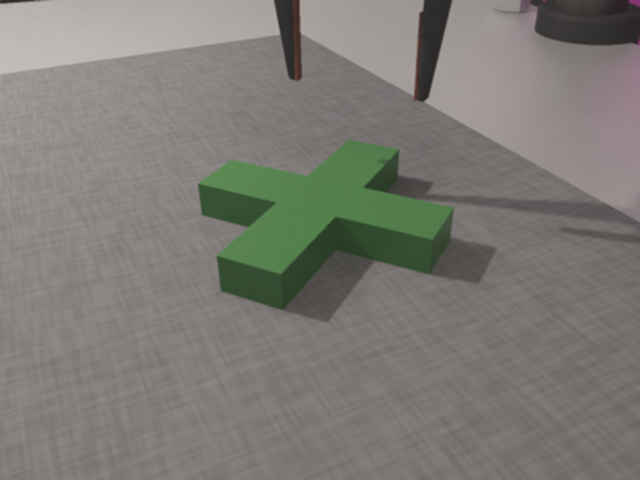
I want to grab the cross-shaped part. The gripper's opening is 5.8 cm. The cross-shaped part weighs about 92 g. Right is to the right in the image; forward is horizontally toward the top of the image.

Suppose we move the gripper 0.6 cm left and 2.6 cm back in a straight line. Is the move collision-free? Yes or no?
Yes
